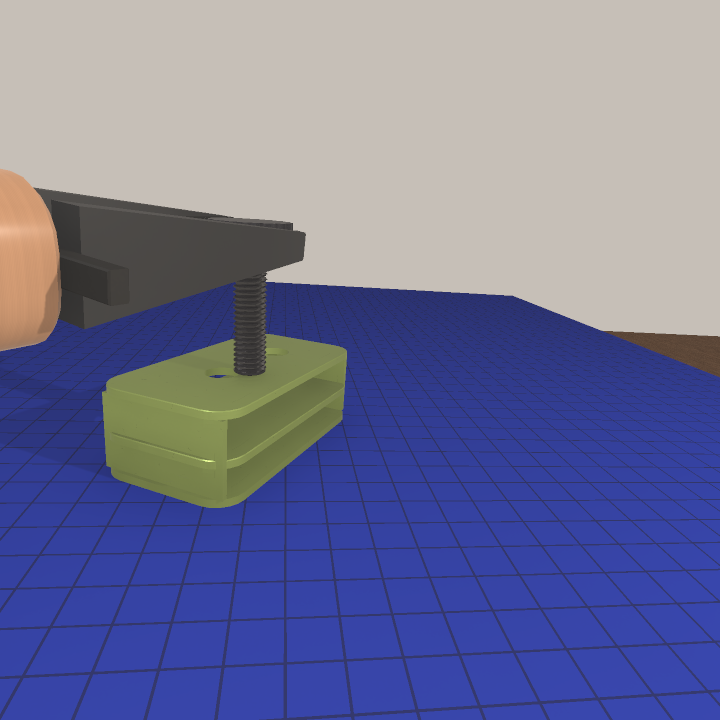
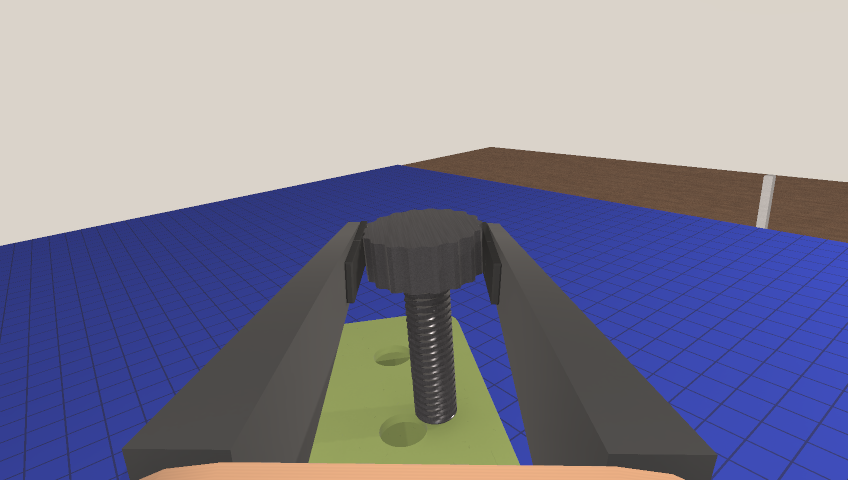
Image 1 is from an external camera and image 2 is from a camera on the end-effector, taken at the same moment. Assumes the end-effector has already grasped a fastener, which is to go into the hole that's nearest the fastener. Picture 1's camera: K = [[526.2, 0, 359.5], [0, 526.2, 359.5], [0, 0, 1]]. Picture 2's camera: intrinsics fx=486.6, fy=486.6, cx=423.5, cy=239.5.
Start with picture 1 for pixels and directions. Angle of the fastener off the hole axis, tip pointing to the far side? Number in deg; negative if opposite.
1

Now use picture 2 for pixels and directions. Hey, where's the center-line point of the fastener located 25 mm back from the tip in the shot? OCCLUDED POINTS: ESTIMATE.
(431, 352)

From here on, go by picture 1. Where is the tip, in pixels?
(249, 371)

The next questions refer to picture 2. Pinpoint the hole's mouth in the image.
(403, 429)

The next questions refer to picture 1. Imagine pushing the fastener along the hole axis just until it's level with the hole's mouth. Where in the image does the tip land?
(249, 374)

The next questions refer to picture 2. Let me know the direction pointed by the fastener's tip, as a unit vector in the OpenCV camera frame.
[0.07, 0.94, 0.35]

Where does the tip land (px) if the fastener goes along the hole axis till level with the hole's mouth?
(436, 415)

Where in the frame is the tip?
(436, 410)

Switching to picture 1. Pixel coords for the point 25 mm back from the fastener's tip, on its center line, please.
(250, 321)

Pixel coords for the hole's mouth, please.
(221, 372)

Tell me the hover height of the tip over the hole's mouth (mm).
2.0

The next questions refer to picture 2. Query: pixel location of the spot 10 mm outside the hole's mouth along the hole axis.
(400, 406)

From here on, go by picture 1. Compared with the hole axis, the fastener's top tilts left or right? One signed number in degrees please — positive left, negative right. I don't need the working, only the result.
1

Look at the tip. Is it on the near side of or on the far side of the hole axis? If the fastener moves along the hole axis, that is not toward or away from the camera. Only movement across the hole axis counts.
Near side

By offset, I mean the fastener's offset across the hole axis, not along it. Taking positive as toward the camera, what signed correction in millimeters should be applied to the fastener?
-3.3 mm

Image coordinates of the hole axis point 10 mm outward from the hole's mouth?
(222, 353)
